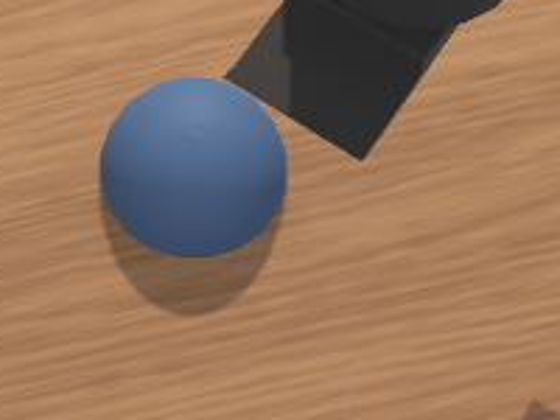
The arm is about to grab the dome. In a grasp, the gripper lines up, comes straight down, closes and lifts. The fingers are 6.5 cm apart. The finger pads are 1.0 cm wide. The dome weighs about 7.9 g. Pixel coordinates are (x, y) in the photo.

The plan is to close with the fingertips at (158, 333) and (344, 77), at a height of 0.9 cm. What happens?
A finger catches its edge, and pushes it aside.
